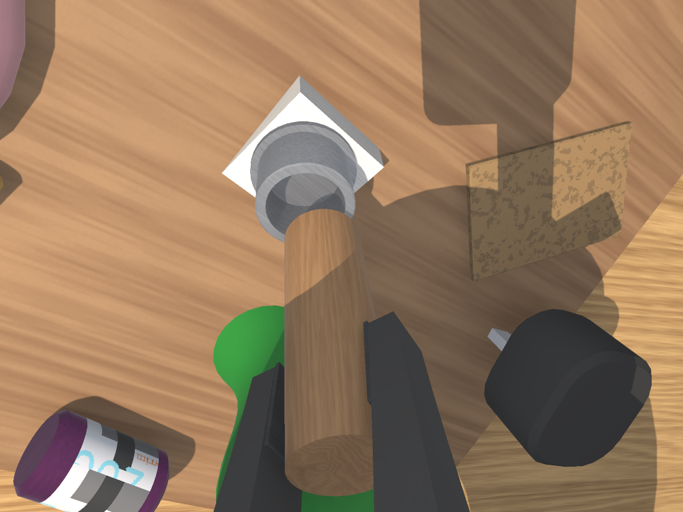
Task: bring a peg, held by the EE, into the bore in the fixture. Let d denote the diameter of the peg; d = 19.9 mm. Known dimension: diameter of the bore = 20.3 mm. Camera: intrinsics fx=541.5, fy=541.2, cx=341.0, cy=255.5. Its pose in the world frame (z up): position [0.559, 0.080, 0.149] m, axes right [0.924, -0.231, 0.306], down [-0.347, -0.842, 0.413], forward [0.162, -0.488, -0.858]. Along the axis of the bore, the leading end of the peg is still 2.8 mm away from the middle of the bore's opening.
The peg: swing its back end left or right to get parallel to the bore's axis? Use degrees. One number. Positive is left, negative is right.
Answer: 0.1
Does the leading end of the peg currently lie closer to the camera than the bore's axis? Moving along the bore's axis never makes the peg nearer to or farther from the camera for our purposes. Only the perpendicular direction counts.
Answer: no
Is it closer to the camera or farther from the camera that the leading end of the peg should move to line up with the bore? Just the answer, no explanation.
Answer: closer
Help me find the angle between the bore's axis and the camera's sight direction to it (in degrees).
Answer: 34.3 deg
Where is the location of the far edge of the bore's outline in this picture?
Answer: (308, 239)
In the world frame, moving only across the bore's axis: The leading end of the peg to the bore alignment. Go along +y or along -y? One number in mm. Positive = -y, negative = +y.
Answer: -9.2
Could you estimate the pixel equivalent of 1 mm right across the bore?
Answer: 3.9
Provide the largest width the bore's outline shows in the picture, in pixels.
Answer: 80 px
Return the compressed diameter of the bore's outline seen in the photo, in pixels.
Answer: 66 px
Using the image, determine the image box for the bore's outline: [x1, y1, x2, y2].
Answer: [265, 173, 345, 239]
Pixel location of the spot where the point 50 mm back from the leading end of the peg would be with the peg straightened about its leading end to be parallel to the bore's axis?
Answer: (336, 401)
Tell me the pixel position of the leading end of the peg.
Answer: (322, 240)
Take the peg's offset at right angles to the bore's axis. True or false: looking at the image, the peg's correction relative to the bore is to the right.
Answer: False
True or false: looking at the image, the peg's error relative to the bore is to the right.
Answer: True
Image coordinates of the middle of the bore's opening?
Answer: (305, 207)
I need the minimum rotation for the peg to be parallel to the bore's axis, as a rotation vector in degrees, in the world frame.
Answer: [0, 0, 0]
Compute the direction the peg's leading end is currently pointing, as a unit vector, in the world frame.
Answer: [0.27, 0.18, -0.95]
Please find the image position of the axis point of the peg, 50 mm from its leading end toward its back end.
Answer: (337, 401)
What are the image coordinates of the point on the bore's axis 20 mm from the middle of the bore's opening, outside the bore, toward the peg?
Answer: (308, 257)
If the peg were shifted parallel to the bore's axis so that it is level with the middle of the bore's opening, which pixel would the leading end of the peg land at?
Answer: (322, 234)
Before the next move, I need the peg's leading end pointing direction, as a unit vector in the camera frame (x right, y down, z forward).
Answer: [-0.08, -0.63, 0.77]
